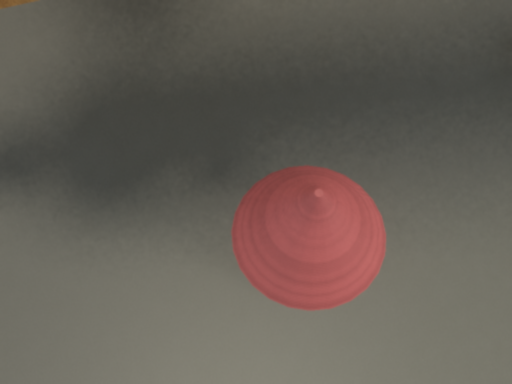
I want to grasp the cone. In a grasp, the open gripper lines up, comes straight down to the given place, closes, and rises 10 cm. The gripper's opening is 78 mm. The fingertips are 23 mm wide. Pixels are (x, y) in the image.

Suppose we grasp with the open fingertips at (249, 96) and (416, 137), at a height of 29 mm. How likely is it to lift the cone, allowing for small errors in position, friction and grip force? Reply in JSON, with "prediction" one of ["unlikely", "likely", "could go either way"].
{"prediction": "unlikely"}
